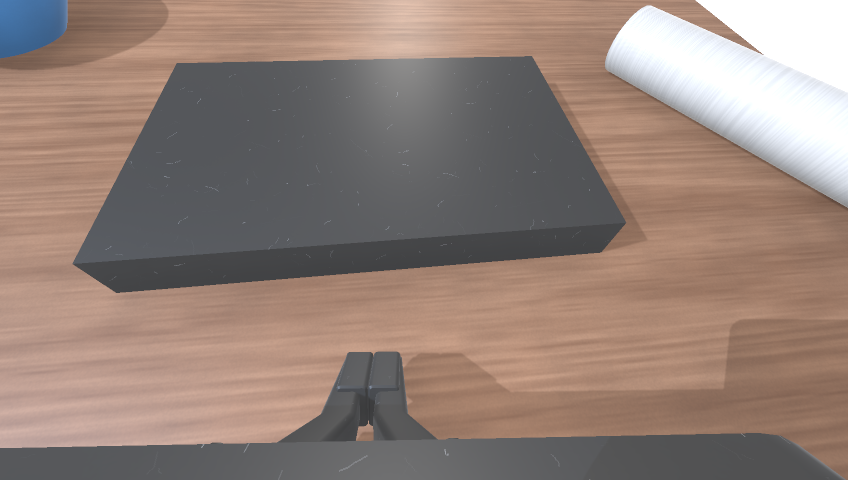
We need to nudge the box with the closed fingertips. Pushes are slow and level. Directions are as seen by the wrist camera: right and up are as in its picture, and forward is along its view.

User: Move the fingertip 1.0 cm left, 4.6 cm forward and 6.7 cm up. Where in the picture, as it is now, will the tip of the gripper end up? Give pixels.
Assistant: (367, 179)

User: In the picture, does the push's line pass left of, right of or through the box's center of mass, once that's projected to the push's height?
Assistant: Through it

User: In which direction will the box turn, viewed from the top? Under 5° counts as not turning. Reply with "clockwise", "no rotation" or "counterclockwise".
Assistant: no rotation

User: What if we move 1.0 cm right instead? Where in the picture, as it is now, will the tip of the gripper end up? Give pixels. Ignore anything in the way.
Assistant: (407, 369)
